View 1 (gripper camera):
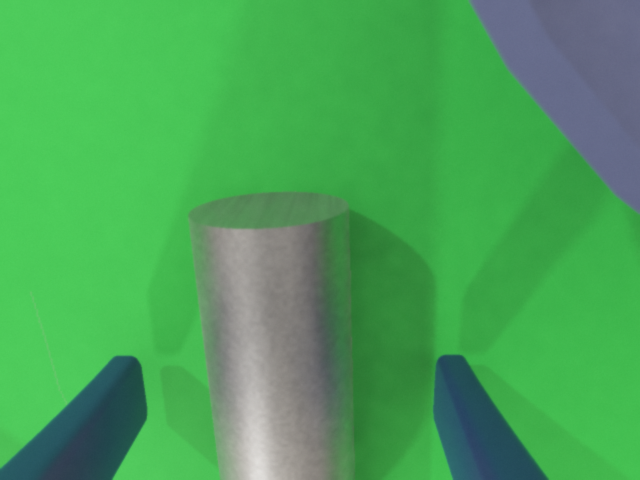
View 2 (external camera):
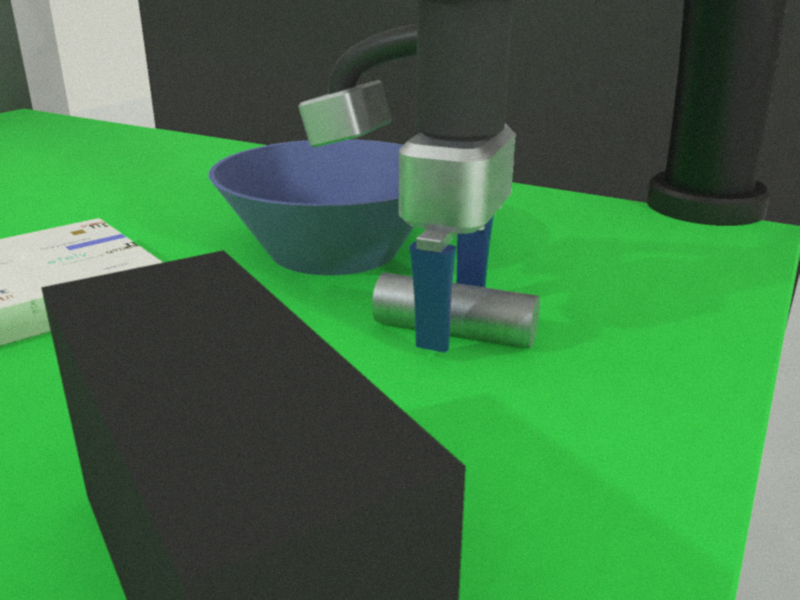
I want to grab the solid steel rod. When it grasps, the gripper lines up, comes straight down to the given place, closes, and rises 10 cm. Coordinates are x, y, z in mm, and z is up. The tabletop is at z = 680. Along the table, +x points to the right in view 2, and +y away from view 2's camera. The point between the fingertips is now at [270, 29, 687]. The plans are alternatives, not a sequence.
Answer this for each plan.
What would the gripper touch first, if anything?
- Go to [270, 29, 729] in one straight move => Nothing
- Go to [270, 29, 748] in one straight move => Nothing
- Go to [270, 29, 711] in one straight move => Nothing
